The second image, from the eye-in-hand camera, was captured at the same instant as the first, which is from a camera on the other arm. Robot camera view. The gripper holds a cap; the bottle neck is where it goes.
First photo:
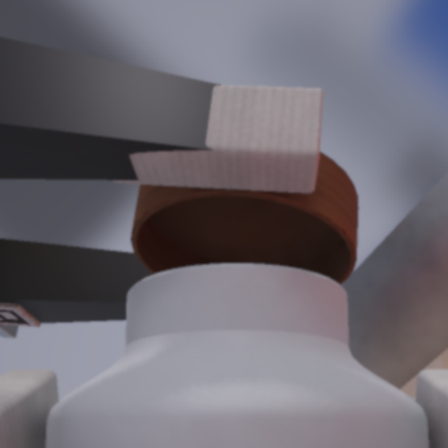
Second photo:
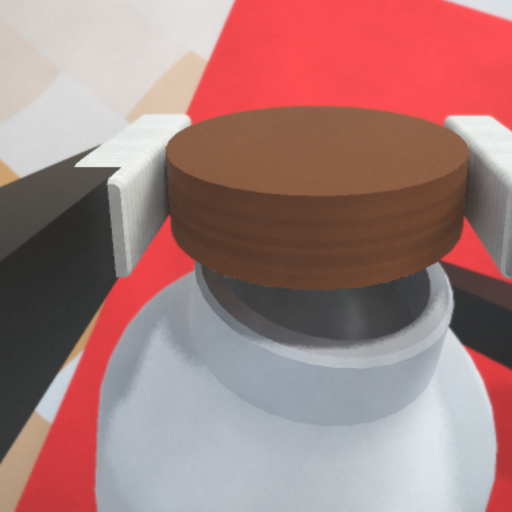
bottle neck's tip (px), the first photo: (237, 298)
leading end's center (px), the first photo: (242, 260)
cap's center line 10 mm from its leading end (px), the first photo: (246, 223)
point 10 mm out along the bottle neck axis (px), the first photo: (237, 255)
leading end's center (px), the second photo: (317, 209)
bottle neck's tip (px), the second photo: (326, 260)
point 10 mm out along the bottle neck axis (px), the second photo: (335, 215)
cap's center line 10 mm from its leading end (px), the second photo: (317, 158)
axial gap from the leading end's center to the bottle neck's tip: 9.9 mm
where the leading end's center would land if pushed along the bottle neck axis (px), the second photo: (309, 254)
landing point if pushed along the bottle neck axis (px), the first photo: (242, 301)
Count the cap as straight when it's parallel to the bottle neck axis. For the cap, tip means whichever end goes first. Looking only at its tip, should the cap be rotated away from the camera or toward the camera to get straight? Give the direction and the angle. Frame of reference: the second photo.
Away from the camera, 4°
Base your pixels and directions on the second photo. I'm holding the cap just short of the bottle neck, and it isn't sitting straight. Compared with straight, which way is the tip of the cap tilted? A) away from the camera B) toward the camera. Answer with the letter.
B
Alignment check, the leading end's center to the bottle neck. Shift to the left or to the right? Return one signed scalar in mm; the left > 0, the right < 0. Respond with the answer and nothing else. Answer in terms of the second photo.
-3.5
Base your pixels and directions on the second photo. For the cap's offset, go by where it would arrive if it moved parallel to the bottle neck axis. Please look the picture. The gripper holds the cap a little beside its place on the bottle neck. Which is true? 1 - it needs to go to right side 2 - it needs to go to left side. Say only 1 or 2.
1
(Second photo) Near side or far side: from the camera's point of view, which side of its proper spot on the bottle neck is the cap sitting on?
Far side
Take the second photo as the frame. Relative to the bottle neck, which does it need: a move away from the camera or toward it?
toward
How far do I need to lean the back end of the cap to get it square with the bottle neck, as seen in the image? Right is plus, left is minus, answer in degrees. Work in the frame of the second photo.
9°
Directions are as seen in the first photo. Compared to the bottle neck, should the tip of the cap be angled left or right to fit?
Right.
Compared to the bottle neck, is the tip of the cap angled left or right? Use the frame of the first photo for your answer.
Left.
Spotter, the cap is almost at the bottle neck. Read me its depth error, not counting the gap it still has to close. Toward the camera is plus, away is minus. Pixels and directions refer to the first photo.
-3.3 mm
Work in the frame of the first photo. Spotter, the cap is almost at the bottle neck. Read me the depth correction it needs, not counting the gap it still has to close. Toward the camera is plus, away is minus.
+3.3 mm
